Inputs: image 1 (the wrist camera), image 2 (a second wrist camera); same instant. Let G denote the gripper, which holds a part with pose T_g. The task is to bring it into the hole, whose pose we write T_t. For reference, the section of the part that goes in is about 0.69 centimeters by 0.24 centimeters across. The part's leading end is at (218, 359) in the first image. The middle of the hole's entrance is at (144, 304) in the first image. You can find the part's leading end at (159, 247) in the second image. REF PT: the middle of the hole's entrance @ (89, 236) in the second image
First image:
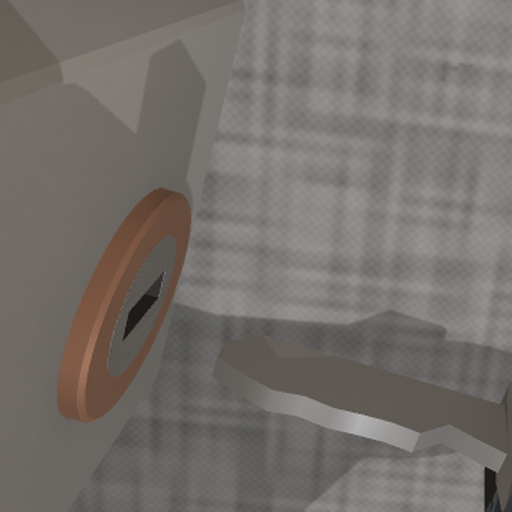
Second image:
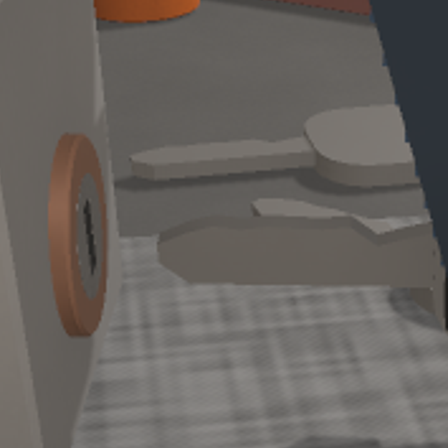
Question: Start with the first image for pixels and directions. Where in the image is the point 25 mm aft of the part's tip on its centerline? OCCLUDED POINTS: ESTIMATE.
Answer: (473, 432)
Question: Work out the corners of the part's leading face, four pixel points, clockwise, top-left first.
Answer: (225, 341), (219, 361), (211, 376), (217, 356)
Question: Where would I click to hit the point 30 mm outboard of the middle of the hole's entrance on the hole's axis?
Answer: (460, 391)
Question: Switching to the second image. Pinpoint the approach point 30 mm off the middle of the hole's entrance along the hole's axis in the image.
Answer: (378, 239)
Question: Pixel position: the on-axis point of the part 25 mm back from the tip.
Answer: (405, 251)
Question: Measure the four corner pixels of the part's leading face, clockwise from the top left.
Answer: (160, 232), (161, 250), (158, 262), (156, 244)
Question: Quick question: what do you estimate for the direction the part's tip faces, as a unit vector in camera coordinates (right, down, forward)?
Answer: [-1.00, -0.02, 0.01]
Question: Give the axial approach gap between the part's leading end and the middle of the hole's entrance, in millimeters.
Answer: 7.6 mm
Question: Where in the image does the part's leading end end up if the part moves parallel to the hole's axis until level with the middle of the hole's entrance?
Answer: (84, 246)
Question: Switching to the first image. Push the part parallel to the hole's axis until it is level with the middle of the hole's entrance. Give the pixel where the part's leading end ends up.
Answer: (135, 336)
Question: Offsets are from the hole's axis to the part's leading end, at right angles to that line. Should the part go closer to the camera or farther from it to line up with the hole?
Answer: Closer
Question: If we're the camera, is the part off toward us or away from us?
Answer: away from us
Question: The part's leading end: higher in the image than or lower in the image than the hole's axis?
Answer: lower
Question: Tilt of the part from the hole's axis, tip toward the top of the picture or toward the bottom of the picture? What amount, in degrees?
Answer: up, 0.9°
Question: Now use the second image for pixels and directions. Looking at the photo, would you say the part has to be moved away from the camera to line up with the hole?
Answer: Yes
